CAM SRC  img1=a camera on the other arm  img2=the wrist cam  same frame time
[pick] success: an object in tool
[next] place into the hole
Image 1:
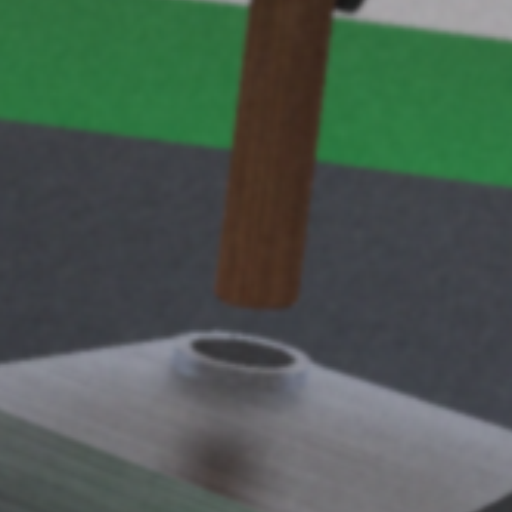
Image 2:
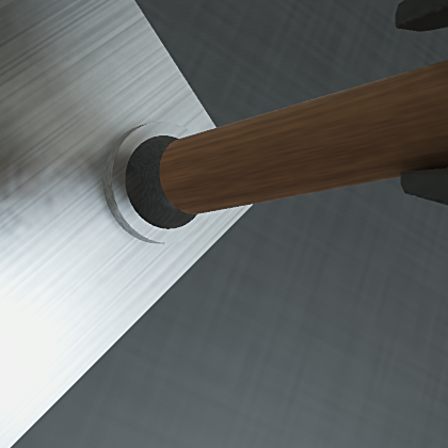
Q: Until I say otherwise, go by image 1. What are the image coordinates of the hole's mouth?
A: [243, 352]

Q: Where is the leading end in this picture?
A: [255, 304]

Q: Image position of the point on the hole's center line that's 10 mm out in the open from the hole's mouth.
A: [255, 294]

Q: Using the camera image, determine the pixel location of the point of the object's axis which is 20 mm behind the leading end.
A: [270, 184]

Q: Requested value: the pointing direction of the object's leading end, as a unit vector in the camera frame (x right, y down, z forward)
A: [-0.13, 0.99, 0.03]

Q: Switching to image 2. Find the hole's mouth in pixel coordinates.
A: [167, 182]

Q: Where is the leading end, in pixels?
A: [187, 176]

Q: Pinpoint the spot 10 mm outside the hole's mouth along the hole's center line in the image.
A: [198, 177]

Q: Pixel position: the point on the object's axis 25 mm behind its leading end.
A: [286, 153]

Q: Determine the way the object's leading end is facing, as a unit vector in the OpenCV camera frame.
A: [-0.74, 0.12, 0.66]

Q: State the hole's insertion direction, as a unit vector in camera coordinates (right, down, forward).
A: [-0.69, 0.07, 0.72]

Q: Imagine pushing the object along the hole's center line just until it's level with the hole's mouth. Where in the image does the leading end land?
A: [161, 181]

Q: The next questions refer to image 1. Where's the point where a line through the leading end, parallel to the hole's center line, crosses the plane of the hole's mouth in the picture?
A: [245, 354]

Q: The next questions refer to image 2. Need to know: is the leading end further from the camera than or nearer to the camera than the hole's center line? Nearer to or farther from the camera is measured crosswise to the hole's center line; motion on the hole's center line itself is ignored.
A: Nearer

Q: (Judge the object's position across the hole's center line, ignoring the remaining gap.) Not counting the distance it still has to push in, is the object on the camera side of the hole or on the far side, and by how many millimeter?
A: On the camera side, 1.3 mm.

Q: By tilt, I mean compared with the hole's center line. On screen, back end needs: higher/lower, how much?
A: Lower, 2.5°

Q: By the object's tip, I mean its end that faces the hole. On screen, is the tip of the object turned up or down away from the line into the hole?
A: down

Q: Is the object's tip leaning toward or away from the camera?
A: It's leaning toward the camera.

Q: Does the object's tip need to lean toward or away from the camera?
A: It needs to lean away from the camera.

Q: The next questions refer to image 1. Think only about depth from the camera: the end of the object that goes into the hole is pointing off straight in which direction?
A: Toward the camera

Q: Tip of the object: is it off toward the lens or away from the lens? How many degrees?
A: Toward the lens, 3.3°
